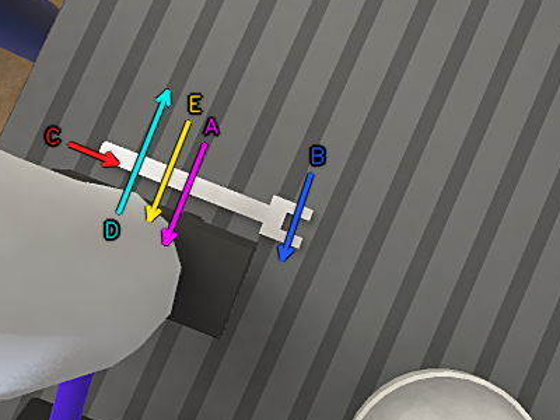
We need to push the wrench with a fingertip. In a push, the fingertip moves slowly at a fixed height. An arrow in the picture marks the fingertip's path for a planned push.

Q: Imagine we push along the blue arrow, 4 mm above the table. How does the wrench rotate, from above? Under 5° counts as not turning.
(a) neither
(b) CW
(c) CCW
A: b

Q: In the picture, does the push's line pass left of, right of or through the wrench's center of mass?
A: Right of it

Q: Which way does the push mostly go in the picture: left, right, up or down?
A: down

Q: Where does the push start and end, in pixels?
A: From (310, 174) to (282, 258)
